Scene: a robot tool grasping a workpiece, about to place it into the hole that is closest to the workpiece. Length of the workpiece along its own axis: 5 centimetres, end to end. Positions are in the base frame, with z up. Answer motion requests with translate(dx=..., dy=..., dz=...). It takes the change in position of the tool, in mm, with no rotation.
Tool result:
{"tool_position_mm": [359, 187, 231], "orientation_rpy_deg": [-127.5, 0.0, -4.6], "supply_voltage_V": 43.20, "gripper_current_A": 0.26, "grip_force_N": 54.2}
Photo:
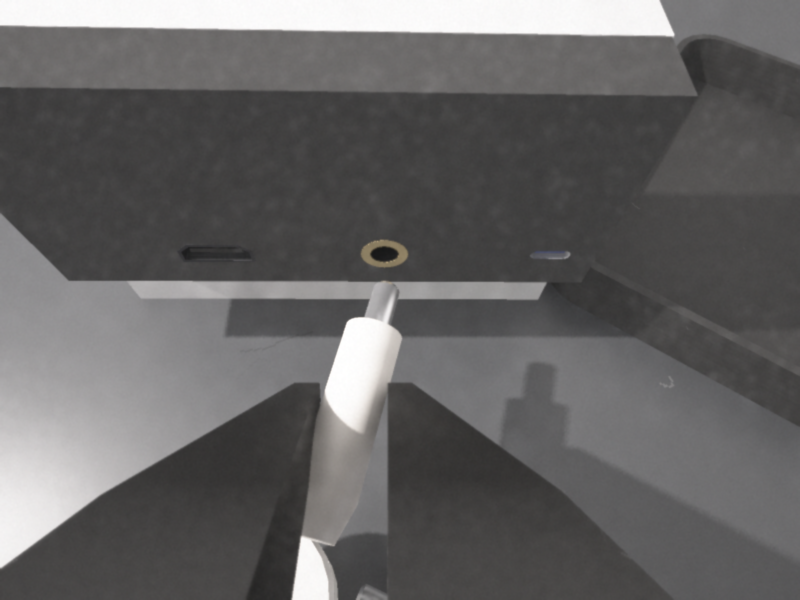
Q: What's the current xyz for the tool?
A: [359, 187, 231]
